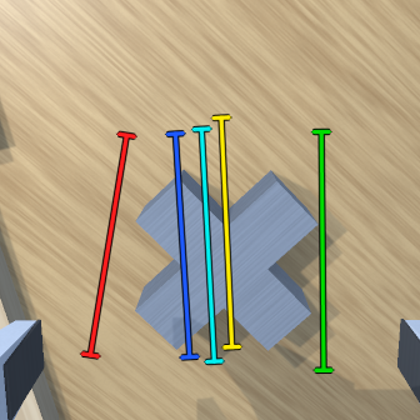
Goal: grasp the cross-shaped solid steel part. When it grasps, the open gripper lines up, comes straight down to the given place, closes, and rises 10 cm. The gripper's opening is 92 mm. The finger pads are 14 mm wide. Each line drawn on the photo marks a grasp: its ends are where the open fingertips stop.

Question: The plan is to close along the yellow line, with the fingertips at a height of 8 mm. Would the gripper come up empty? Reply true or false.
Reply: false
